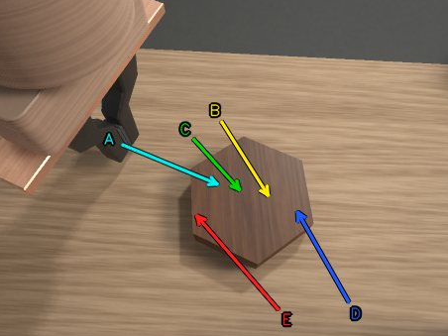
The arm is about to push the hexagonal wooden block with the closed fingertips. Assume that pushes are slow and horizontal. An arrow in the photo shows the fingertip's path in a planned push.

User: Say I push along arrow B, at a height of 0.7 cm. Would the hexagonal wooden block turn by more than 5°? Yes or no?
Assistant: Yes
